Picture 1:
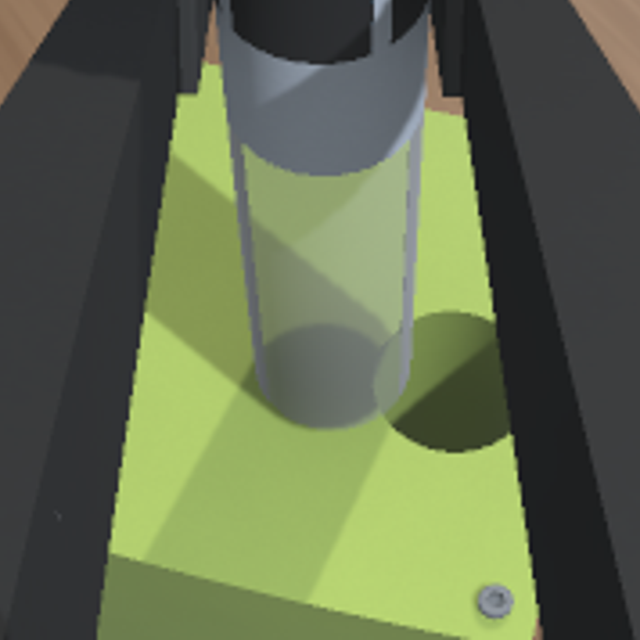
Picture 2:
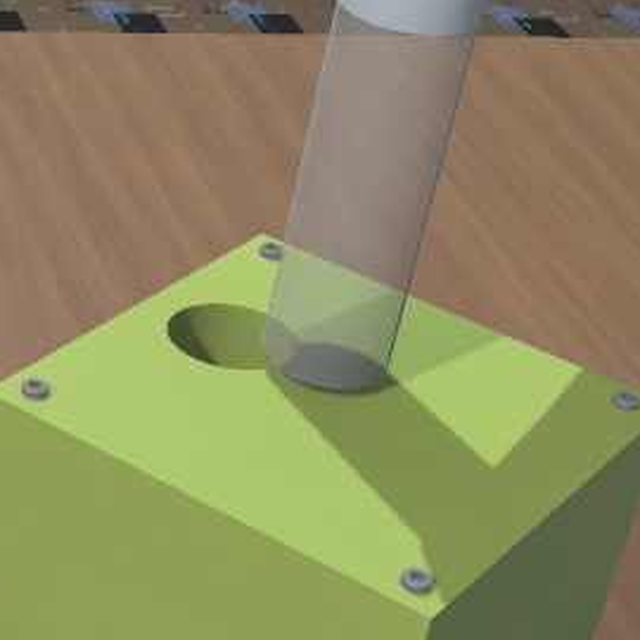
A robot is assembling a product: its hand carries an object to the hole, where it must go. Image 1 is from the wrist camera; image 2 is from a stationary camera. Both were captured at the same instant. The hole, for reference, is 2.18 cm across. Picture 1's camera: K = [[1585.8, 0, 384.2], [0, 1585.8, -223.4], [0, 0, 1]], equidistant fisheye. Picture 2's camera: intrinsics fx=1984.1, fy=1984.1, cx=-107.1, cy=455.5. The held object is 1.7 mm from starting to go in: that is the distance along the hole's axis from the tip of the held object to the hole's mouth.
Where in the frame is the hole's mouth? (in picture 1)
[453, 380]

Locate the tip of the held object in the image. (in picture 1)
[332, 364]

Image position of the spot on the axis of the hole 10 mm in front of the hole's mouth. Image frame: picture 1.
[458, 346]

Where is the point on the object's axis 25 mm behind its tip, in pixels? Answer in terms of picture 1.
[329, 270]

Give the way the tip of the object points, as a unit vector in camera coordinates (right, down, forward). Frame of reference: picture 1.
[-0.01, 0.75, 0.66]

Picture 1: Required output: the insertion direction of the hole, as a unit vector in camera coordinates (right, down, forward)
[-0.03, 0.75, 0.66]

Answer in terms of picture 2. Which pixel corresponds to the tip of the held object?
[323, 359]

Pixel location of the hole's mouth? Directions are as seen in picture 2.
[231, 336]

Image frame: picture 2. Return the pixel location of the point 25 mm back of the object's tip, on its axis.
[356, 224]

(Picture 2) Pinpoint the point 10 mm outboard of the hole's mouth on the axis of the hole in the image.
[241, 283]

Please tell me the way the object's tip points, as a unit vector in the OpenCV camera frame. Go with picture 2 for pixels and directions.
[-0.08, 0.82, 0.57]

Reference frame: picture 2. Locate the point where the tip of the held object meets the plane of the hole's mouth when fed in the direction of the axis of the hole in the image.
[321, 368]

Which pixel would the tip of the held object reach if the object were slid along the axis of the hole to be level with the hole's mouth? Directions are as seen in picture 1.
[332, 370]

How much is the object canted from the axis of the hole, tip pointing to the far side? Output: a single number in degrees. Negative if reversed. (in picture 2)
1

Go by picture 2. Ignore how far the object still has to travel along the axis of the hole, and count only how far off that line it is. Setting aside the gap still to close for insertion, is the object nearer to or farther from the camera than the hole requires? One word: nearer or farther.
nearer

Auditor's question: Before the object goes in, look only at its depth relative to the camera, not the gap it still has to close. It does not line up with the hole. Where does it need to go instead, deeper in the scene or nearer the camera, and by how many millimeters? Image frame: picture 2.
Deeper in the scene, 5 mm

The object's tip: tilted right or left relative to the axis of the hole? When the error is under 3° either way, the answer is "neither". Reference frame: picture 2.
neither
